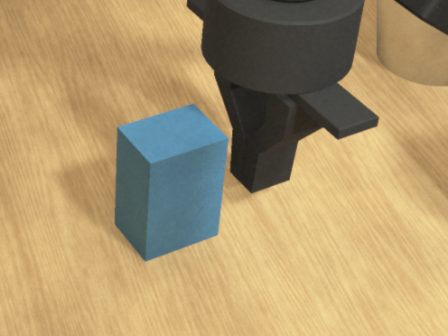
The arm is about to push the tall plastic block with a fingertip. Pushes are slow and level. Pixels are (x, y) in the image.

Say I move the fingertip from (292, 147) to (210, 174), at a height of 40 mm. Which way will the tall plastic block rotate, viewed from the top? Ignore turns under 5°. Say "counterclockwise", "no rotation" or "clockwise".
clockwise

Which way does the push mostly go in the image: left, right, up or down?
left
